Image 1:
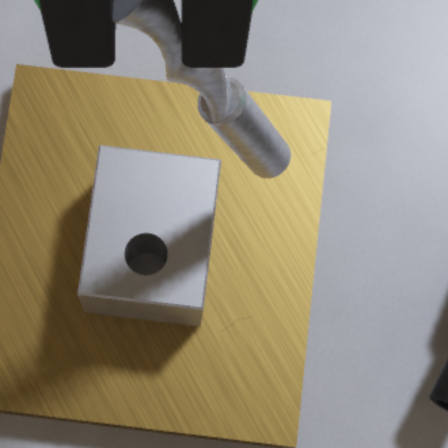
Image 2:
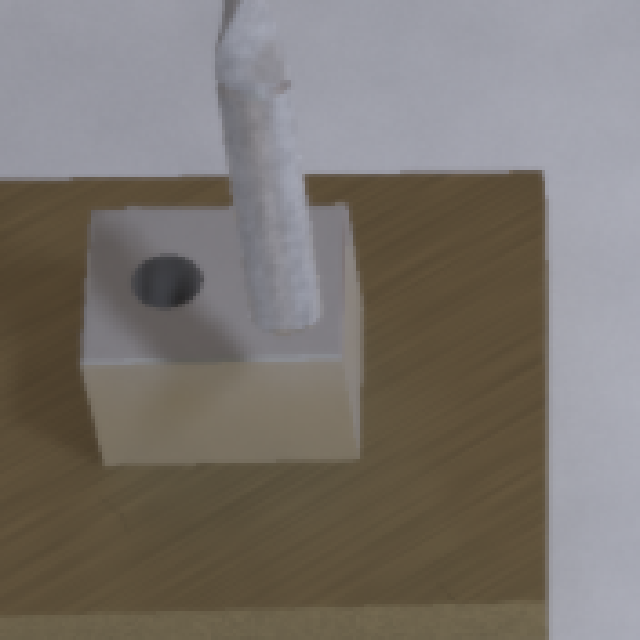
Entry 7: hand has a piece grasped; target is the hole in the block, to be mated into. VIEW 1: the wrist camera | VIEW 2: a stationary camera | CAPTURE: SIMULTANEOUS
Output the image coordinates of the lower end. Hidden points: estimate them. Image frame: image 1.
(270, 158)
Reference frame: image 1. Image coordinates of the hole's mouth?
(146, 254)
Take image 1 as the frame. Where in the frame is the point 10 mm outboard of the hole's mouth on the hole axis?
(145, 242)
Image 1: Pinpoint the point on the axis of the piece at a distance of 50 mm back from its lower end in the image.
(188, 61)
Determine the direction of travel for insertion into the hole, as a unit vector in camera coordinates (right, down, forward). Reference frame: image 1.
[0.00, 0.19, 0.98]
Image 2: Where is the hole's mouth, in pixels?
(166, 281)
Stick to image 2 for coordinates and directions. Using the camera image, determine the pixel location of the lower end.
(287, 320)
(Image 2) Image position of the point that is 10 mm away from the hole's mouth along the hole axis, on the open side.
(156, 230)
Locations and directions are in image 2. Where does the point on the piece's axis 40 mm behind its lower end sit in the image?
(245, 27)
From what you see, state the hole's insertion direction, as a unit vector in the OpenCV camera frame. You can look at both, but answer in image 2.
[-0.07, 0.53, 0.85]
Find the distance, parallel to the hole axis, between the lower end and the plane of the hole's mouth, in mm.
18.5 mm
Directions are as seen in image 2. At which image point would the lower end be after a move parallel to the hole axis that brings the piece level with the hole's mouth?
(303, 414)
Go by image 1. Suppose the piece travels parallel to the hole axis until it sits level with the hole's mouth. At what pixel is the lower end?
(262, 185)
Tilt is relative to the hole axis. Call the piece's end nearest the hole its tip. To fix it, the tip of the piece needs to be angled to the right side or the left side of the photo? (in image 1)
It needs to be angled to the left side.
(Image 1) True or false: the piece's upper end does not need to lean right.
false
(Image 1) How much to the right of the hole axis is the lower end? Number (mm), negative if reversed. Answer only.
22.9
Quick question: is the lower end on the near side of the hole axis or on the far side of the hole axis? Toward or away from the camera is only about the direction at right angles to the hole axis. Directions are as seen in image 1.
far side
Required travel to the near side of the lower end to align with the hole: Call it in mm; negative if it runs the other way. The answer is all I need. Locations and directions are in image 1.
18.5
